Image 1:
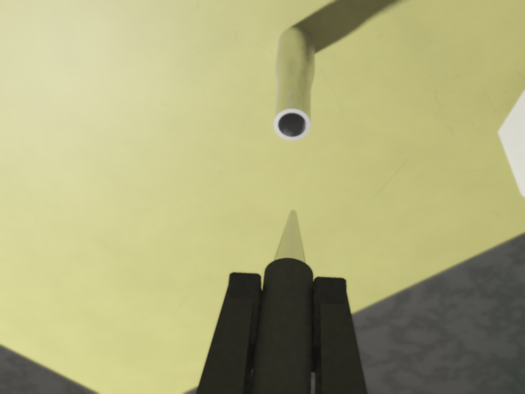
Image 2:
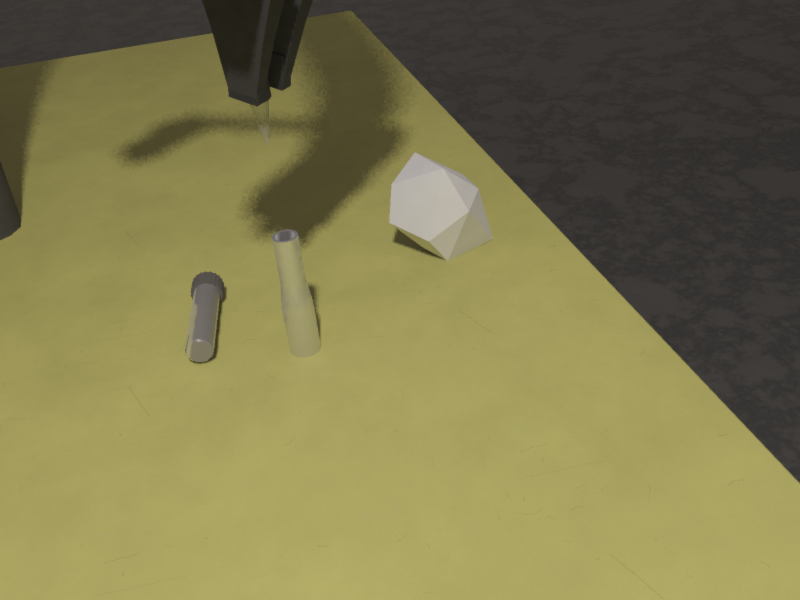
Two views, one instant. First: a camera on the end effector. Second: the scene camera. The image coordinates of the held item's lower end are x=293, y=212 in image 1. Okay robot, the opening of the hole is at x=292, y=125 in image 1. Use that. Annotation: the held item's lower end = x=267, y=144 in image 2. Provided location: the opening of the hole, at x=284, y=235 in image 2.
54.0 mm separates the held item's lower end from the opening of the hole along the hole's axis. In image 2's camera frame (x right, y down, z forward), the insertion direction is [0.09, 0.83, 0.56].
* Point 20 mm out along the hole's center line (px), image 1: x=290, y=153
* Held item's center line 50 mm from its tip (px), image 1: x=283, y=353
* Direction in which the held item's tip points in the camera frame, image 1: [0.09, -0.65, 0.76]
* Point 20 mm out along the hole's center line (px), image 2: x=278, y=204
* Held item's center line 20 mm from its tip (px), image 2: x=260, y=108
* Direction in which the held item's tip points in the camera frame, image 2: [0.09, 0.81, 0.57]
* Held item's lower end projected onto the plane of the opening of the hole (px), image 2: x=284, y=234
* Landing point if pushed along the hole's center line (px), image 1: x=296, y=121
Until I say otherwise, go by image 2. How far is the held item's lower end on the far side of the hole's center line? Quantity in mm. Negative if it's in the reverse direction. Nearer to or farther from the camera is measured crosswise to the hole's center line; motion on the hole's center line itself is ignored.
2
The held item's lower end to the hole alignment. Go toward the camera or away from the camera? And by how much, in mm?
Toward, 2 mm
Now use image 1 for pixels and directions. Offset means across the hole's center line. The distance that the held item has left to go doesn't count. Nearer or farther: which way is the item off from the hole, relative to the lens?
Nearer
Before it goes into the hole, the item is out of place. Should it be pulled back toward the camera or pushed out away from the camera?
Pushed out
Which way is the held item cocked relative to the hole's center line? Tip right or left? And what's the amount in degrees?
Right, 1.3°
